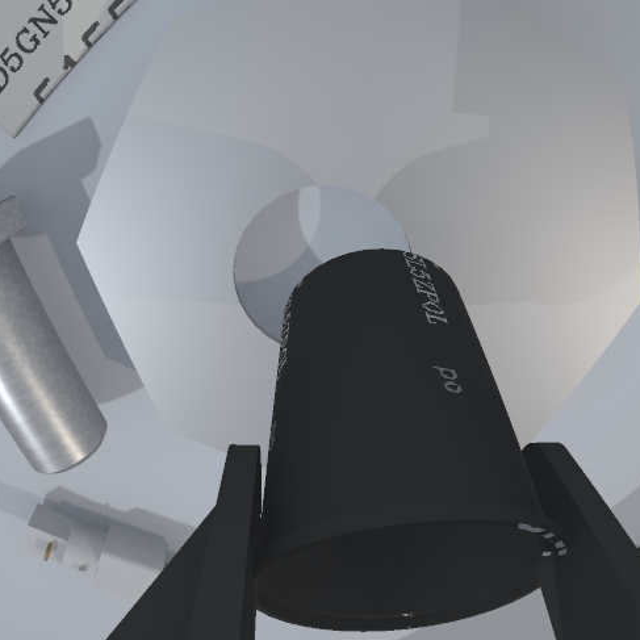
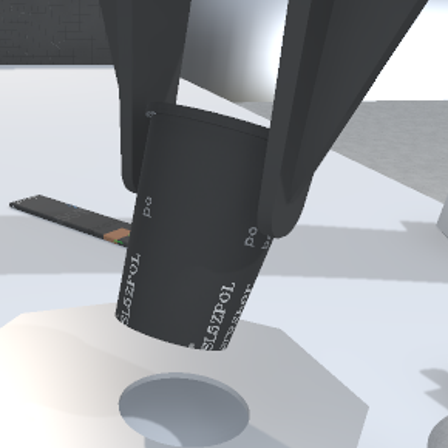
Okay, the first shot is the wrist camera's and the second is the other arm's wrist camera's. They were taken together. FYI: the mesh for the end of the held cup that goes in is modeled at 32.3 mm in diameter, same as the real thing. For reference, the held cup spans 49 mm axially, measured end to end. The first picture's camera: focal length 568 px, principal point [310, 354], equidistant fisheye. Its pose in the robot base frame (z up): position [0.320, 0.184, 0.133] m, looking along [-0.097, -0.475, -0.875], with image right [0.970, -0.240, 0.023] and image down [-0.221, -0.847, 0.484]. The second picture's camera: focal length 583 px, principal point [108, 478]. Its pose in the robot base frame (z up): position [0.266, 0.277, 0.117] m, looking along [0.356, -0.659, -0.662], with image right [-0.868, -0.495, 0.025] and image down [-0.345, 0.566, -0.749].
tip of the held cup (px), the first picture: [373, 320]
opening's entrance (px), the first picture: [323, 274]
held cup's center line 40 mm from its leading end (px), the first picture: [399, 526]
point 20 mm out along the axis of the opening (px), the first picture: [328, 313]
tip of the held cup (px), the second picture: [171, 329]
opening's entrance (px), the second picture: [183, 406]
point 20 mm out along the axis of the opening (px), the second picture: [191, 345]
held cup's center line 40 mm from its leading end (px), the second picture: [218, 171]
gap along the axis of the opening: 21 mm
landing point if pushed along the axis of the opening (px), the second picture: [164, 394]
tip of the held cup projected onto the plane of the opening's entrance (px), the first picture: [361, 277]
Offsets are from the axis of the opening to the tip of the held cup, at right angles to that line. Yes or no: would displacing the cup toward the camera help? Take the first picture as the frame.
Yes
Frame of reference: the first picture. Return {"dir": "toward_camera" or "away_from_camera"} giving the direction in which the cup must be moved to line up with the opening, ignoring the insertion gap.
{"dir": "toward_camera"}
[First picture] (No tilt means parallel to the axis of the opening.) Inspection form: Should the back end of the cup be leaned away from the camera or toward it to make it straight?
The back end should be leaned 18° toward the camera.
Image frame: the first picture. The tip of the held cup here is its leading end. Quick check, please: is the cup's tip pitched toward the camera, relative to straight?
Yes
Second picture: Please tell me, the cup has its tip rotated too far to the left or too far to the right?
Too far to the left.
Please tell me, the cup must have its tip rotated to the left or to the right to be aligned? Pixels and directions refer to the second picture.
To the right.
